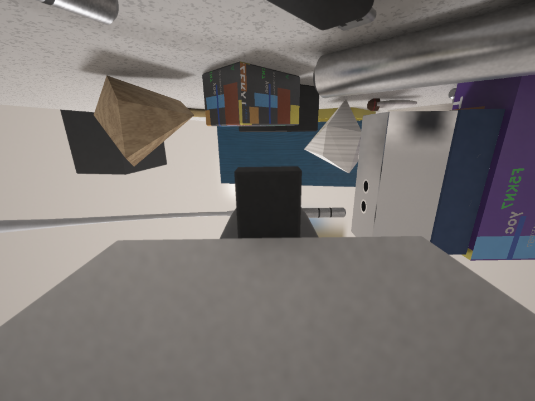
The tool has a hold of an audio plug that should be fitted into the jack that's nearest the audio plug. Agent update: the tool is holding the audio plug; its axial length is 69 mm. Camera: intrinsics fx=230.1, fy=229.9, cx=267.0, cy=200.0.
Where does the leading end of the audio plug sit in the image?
x=344, y=212

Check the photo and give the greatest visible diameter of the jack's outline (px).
11 px

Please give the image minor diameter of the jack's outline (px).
4 px

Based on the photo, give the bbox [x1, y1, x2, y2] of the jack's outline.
[361, 201, 365, 211]

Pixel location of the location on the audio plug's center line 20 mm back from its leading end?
x=313, y=212

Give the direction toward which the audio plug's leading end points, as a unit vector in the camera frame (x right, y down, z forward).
[1.00, -0.01, 0.00]

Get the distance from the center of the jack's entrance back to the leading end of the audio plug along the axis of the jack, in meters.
0.0115 m

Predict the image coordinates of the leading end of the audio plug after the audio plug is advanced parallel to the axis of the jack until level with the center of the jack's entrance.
x=362, y=212

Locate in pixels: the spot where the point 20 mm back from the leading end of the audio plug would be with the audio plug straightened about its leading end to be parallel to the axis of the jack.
x=313, y=212

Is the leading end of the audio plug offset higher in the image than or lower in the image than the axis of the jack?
lower

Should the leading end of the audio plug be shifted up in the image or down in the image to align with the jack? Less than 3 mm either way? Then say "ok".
up

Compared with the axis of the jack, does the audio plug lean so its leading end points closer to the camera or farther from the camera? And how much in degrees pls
0 degrees

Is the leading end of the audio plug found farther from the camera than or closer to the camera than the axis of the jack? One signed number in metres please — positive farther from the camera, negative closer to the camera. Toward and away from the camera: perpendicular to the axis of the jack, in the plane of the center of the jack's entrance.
0.0016
